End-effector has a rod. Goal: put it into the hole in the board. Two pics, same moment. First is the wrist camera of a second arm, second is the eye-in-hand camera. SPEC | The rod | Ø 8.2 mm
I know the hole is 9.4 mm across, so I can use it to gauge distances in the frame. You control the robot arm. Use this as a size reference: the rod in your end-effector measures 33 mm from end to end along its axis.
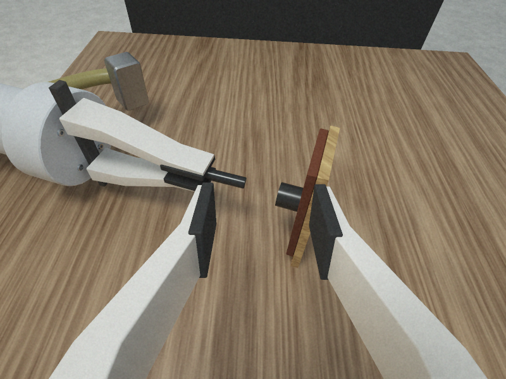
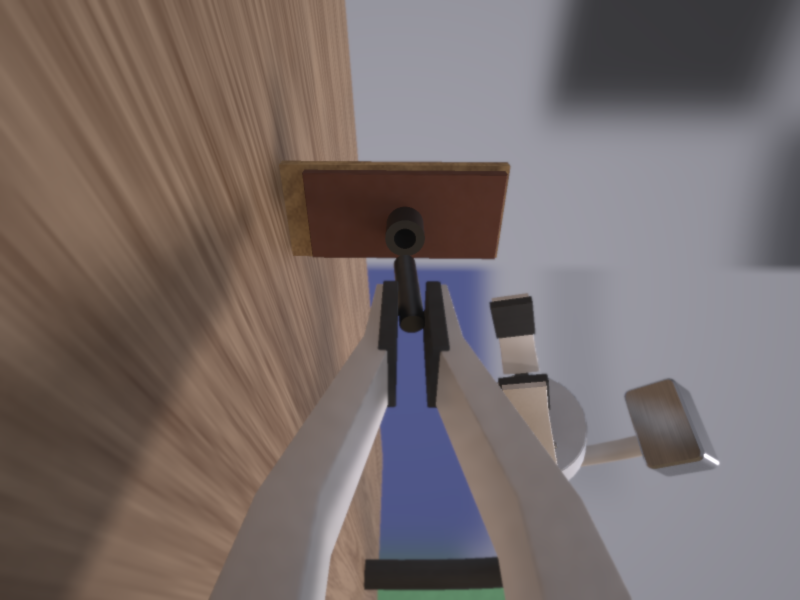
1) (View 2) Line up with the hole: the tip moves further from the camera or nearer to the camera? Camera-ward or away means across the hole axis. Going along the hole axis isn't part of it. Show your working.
View 2: tip at (404, 263), hole at (405, 238)
View 1: tip at (245, 183), hole at (278, 193)
Let g be the gap along the axis, d the offset away from view 2's camera, and s the offset to the right in view 2
s ≈ -0.3 mm
In view 2 it looks 9.0 mm out along the axis: 0.44 g + 0.9 d = 9.0
In view 1 it looks 23.9 mm out along the axis: 1.0 g + 0.05 d + 0.06 s = 23.9
Solving: g = 24.0 mm, d = -1.7 mm
Final answer: Further
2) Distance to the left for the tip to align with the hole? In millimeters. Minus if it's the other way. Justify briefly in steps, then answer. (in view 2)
Tip at (404, 263), hole at (405, 238)
Gap along the axis ≈ 24.1 mm
Pushed straight in, it lands at (404, 235)
Its miss has a component of 0.6 px to the left
Scale that way ≈ 2.38 px/mm
Offset = 0.6 / 2.38 = 0.3 mm
Final answer: -0.3
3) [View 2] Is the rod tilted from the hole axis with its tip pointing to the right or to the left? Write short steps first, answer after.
Tip at (404, 263)
30 mm back along its center line: (411, 318)
If it were straight, that would be at (404, 311)
The difference has a component of 7.2 px to the right
At about 3.23 px/mm, that's 7.2 / 3.23 = 2.2 mm
Its back end leans asin(2.2 / 30) = 4° that way, so its tip points to the left
Final answer: Left
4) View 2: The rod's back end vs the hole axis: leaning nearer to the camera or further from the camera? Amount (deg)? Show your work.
If it were straight, the rod would be seen about 29° from end-on
It's seen about 35° from end-on
Its back end leans 35 - 29 = 6° further from the camera, so its tip points nearer to the camera
Final answer: Further, 6 degrees
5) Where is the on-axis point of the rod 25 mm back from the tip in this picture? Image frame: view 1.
(210, 174)
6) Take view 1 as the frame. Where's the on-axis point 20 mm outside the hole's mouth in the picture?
(250, 186)
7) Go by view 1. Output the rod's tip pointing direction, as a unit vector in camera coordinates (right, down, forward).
[0.97, 0.24, -0.05]
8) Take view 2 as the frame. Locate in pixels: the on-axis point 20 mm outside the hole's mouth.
(405, 262)
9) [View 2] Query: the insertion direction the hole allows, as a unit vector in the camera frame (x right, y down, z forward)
[0.01, -0.54, 0.84]
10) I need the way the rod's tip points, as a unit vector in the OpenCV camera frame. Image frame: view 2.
[-0.06, -0.62, 0.78]
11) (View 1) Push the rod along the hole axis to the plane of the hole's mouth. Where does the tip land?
(279, 192)
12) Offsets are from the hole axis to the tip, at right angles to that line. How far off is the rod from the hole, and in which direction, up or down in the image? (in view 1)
1.2 mm up
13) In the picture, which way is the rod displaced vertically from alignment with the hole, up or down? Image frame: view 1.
Up
